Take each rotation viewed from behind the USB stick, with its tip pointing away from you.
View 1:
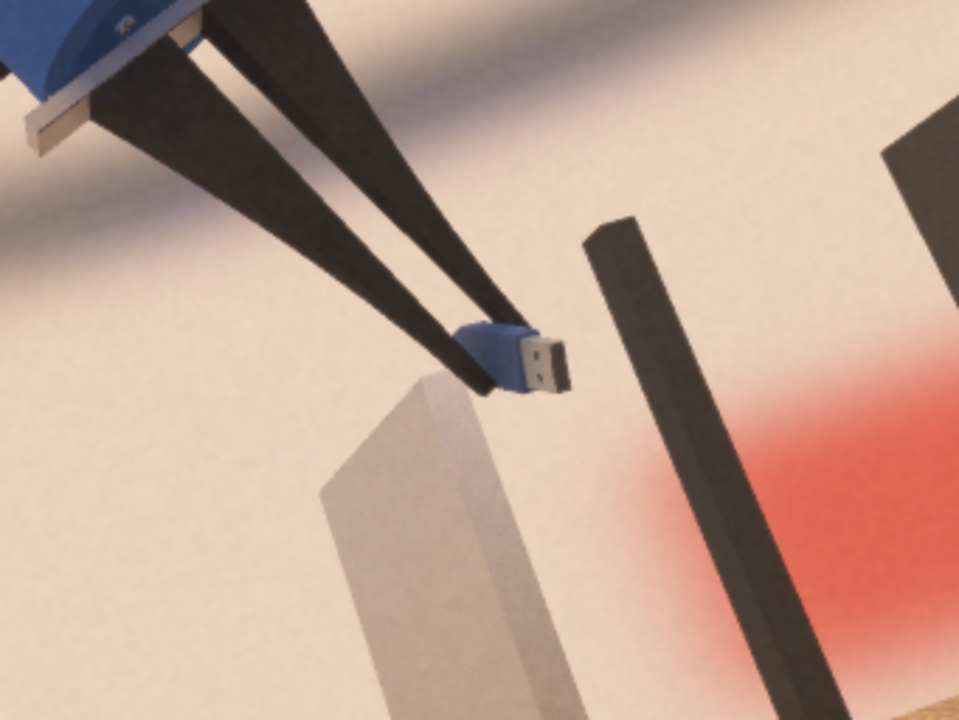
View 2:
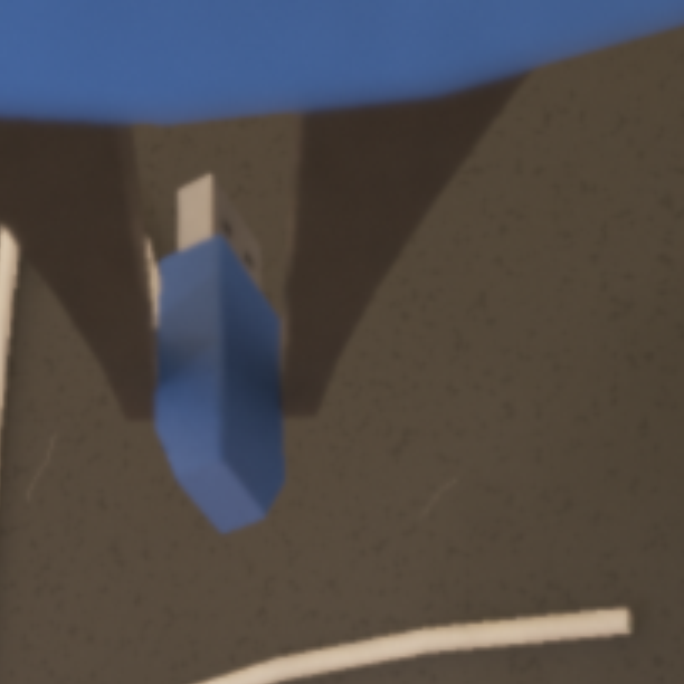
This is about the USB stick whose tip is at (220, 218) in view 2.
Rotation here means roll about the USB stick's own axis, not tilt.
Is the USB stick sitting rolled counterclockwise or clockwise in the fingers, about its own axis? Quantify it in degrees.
28° counterclockwise

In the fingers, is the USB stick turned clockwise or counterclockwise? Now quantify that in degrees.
28° counterclockwise

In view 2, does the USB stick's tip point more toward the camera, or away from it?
away
